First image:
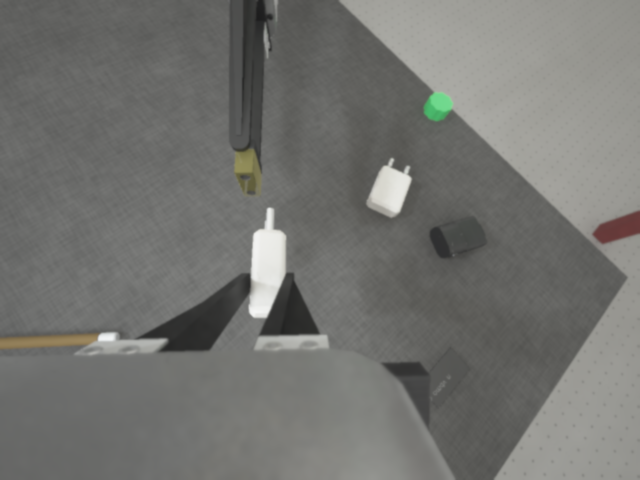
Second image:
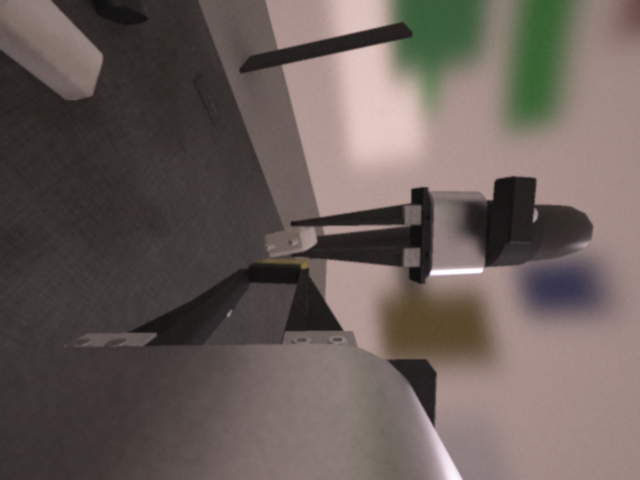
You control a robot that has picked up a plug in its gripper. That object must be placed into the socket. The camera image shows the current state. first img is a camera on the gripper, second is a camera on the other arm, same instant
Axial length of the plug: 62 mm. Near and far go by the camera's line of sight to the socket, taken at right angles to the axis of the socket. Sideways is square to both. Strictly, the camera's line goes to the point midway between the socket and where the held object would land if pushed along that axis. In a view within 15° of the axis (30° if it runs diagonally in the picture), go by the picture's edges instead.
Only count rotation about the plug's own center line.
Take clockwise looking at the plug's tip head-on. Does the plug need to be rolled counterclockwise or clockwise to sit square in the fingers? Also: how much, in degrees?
12° clockwise

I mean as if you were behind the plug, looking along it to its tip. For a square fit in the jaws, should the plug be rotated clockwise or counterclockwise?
counterclockwise

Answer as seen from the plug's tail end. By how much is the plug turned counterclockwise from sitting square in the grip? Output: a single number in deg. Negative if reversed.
-12

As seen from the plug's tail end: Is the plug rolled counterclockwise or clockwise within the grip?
clockwise
